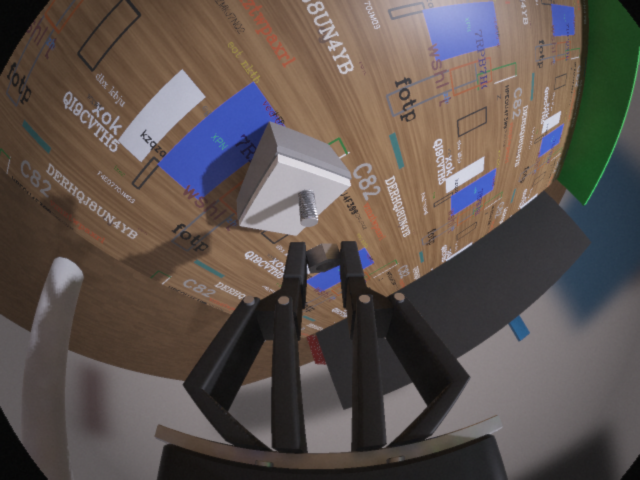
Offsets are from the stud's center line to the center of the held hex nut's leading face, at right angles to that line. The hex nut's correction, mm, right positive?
-4.8 mm
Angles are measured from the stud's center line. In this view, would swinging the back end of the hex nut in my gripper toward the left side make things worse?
No
